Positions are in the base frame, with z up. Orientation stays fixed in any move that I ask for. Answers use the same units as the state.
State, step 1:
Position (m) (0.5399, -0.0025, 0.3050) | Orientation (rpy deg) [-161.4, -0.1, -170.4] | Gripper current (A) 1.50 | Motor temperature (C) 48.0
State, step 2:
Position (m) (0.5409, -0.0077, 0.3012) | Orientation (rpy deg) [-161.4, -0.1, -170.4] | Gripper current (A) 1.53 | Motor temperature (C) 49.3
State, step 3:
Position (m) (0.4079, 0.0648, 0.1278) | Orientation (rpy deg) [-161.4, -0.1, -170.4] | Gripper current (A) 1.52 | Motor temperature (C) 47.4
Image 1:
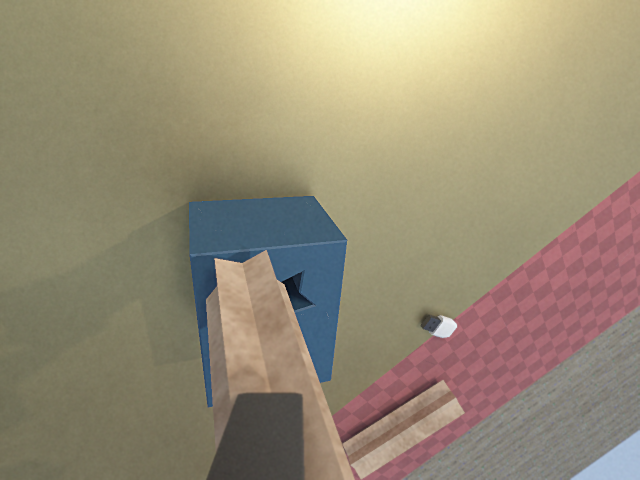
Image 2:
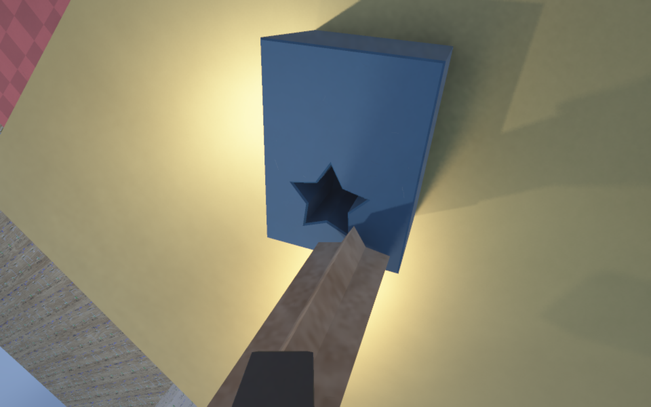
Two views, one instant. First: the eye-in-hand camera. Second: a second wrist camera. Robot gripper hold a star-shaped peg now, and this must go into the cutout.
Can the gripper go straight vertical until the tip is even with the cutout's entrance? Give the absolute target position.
(0.4079, 0.0648, 0.1189)

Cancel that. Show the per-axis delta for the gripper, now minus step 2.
(-0.1330, 0.0725, -0.1734)
